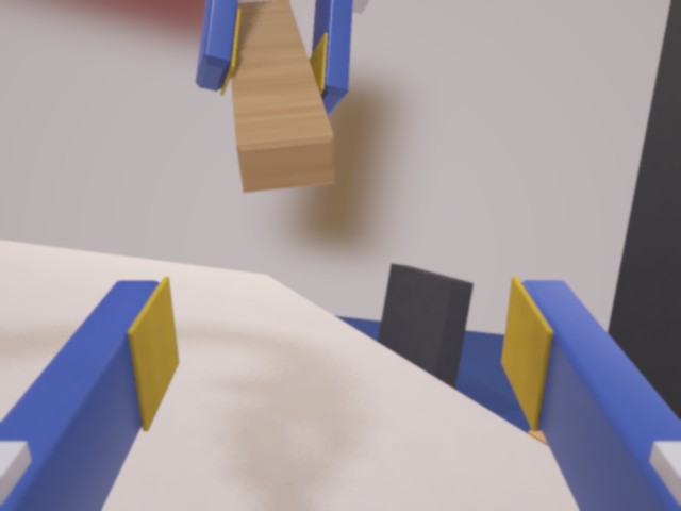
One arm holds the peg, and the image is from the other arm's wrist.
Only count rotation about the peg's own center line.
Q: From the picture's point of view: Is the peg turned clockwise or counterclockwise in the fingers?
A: Counterclockwise
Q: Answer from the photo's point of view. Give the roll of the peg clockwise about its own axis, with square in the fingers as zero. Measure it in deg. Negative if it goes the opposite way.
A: -20
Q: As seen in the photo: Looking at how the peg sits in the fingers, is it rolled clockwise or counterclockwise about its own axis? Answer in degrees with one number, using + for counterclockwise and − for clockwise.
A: +20
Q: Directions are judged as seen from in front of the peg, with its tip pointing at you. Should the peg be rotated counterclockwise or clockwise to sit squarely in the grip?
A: Clockwise
